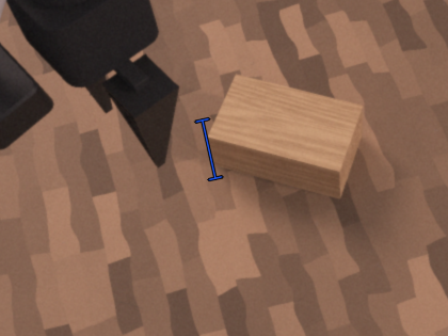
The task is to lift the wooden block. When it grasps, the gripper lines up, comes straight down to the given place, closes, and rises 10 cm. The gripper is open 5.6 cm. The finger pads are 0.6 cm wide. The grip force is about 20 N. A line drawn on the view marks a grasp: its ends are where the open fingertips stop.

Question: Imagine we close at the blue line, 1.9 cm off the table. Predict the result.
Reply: It slips out as the fingers close.
